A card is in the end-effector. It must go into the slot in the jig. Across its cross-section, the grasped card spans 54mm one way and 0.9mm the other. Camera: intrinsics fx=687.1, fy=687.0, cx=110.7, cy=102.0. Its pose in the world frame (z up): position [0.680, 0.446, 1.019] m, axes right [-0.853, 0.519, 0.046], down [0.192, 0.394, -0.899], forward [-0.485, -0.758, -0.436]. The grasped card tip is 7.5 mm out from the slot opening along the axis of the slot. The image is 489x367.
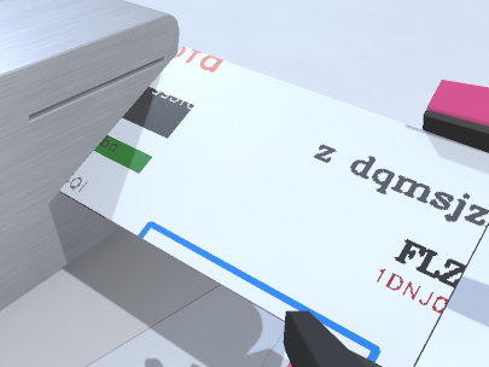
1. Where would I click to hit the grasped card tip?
(124, 114)
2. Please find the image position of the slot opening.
(104, 85)
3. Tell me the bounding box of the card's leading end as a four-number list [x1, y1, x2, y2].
[62, 49, 180, 188]
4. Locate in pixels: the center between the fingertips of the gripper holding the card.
(370, 228)
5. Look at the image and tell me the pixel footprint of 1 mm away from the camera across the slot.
2.2
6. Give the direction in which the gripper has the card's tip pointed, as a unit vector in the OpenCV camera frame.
[-0.74, -0.33, 0.58]
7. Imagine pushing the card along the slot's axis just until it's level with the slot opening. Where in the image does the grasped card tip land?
(103, 105)
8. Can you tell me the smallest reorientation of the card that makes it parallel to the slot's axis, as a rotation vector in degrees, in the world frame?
[0, 0, 2]
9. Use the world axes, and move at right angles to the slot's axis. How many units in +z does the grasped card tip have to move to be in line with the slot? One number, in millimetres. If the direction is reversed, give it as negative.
+5.9
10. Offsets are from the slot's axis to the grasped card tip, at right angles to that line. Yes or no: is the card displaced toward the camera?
No
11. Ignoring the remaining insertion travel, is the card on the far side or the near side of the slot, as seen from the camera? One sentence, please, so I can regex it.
It is on the far side.
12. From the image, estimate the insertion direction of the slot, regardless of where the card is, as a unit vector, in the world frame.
[0.31, -0.95, 0.00]
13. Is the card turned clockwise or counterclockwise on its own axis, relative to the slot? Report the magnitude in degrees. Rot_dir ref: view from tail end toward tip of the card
counterclockwise, 29°
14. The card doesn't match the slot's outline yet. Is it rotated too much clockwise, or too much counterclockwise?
It's rotated too much counterclockwise.
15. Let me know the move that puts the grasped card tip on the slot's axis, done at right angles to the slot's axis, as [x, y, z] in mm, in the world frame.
[-0.1, 0.0, 5.9]
